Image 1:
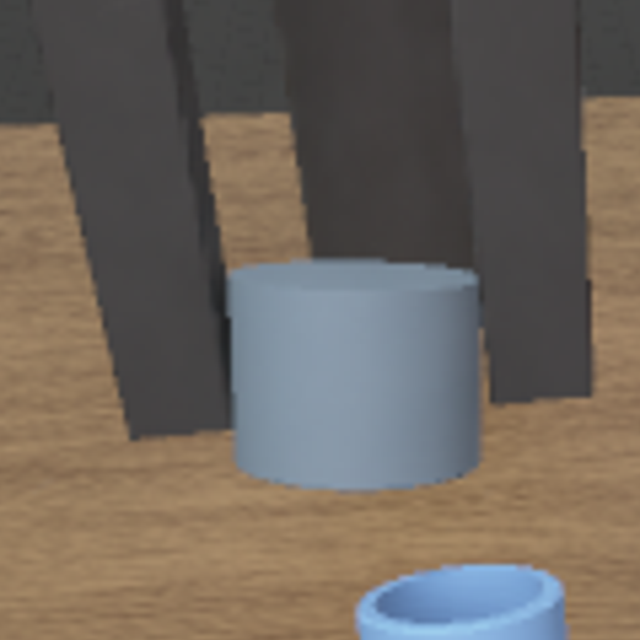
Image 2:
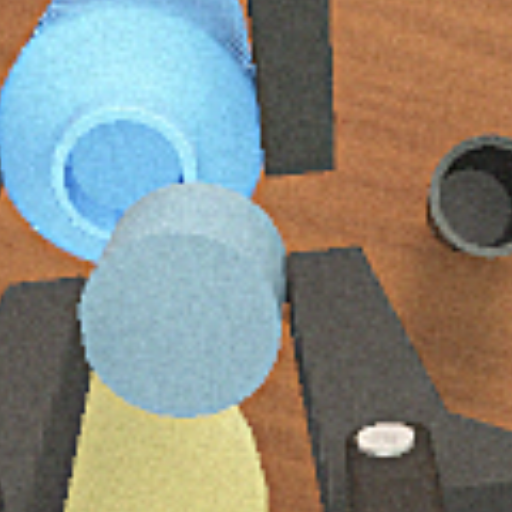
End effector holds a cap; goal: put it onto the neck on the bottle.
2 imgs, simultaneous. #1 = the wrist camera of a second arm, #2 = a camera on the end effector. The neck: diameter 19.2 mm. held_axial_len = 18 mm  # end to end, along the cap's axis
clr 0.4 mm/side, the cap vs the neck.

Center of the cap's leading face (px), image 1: [359, 462]
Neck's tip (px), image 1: [459, 594]
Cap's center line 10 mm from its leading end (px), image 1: [357, 358]
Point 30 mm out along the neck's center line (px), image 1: [421, 268]
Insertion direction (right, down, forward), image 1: [0.08, 0.95, 0.31]
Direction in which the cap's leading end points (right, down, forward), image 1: [-0.04, 0.95, 0.30]
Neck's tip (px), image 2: [123, 177]
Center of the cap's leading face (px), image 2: [196, 268]
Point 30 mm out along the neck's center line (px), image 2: [110, 260]
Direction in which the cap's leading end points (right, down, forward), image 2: [0.04, -0.34, 0.94]
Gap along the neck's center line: 11.2 mm
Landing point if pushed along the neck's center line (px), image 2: [196, 237]
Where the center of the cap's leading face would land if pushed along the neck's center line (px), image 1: [373, 574]
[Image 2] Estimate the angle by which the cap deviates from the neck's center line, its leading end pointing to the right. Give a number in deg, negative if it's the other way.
6.4
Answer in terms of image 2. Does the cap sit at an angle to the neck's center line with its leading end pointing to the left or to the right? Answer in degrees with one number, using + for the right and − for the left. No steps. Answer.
6.4
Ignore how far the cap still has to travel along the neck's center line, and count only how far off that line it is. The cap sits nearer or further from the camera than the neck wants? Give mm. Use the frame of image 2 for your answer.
Further, 7.6 mm.
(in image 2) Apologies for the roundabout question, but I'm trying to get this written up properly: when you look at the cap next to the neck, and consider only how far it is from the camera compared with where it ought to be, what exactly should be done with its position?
Move it closer to the camera
